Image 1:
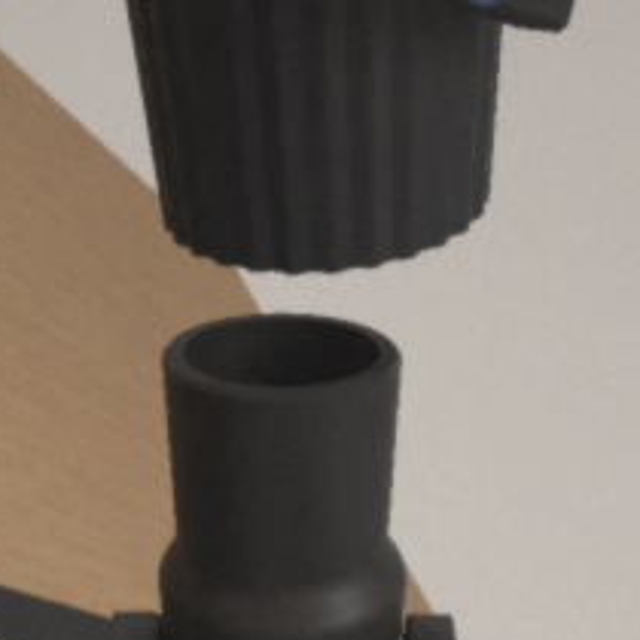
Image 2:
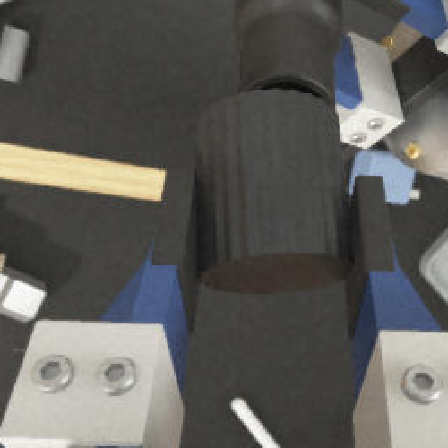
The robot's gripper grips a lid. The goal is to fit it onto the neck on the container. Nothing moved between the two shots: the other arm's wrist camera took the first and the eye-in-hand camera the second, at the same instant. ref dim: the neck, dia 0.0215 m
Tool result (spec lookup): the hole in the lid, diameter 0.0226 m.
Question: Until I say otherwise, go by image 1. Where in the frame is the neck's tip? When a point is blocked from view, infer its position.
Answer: x=281, y=349
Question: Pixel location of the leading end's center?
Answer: x=324, y=199
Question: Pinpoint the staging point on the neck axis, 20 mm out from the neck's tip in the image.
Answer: x=280, y=80
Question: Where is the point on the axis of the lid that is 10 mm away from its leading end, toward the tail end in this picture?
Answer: x=317, y=65
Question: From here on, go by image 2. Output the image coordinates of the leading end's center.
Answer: x=267, y=129
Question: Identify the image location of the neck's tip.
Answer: x=286, y=111
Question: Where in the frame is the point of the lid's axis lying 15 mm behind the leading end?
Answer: x=272, y=200
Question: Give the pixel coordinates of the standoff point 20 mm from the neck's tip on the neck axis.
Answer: x=284, y=189
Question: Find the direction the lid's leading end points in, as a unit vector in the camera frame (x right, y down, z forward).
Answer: [-0.07, -0.95, 0.30]
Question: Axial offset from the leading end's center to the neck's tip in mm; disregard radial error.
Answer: 10.6 mm
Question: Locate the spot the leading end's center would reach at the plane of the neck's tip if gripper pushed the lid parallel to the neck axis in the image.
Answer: x=269, y=88
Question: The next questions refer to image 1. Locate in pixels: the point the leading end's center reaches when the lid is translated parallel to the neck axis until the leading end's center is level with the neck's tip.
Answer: x=321, y=325
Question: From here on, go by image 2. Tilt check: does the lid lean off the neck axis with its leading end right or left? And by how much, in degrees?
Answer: 5° left
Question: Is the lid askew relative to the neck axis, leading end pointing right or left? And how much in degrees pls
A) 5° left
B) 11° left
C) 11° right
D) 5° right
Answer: A
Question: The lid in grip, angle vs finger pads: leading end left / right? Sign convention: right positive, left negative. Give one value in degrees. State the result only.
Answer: -5
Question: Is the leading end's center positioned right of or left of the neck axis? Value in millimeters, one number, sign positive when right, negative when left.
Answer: -3.7
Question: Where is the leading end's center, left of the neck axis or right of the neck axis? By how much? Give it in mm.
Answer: 3.7 mm left
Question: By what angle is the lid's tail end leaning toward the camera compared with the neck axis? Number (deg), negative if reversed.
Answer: -9
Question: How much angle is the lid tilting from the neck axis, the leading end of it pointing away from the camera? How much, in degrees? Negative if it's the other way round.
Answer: -9
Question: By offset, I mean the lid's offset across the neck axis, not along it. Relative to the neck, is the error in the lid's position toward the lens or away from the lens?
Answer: Toward the lens
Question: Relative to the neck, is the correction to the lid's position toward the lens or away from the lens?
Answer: Away from the lens
